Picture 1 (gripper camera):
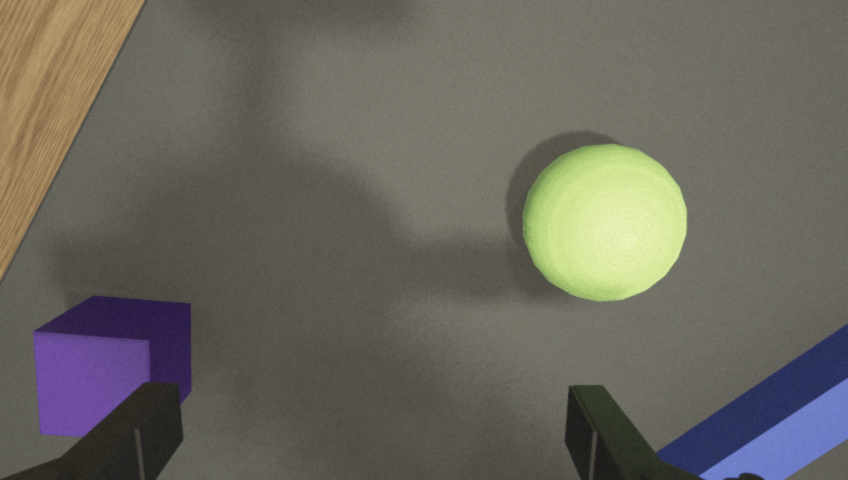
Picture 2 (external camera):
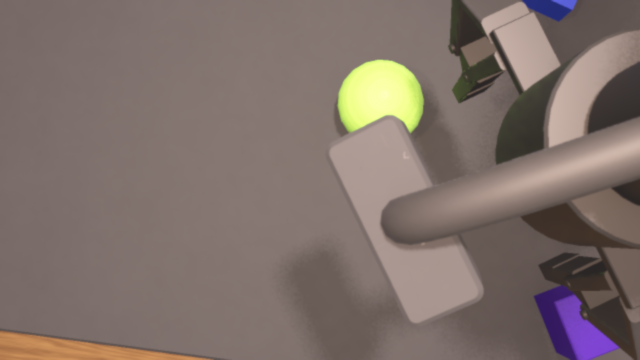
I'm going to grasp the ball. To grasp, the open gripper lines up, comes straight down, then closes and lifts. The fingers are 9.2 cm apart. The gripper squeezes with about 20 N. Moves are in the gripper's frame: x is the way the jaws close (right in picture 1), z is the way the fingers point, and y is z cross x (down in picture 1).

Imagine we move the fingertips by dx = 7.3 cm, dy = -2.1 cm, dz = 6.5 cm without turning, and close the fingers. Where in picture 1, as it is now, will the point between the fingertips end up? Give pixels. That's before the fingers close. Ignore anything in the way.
[602, 258]

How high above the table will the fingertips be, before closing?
3.3 cm

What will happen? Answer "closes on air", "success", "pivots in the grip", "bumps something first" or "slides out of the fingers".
success

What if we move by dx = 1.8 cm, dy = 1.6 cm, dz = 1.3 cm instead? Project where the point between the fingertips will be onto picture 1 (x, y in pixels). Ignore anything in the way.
[445, 442]

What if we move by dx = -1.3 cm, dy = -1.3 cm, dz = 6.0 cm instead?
[347, 283]

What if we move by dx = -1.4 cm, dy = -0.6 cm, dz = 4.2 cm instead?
[337, 324]
